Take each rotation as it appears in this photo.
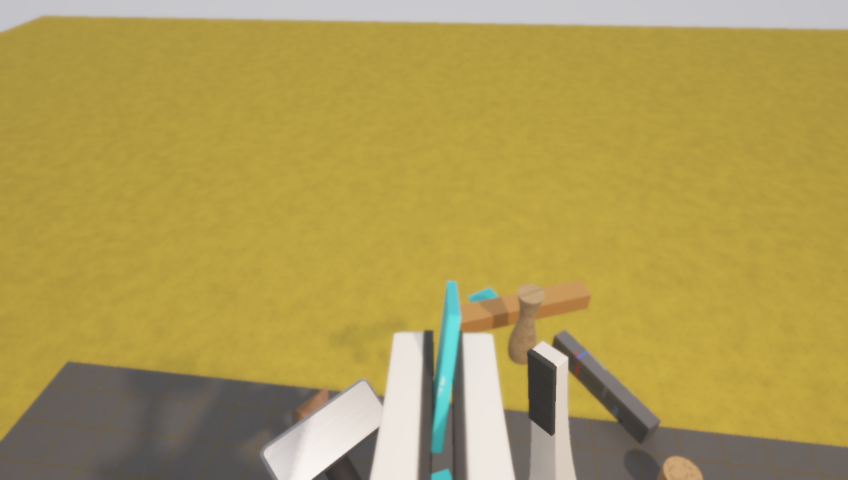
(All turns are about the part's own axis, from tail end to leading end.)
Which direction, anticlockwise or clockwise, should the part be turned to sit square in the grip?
anticlockwise
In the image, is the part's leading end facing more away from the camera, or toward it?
away
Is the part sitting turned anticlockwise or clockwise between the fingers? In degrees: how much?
clockwise, 7°
